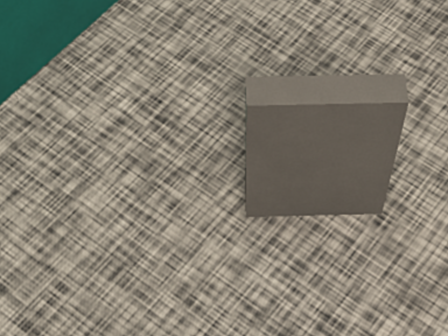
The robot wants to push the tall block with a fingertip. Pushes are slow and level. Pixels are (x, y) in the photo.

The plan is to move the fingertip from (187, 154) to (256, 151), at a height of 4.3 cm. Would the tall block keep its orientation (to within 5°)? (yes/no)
yes

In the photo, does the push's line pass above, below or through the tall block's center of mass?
Through it

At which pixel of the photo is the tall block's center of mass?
(319, 151)

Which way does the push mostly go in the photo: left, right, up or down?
right
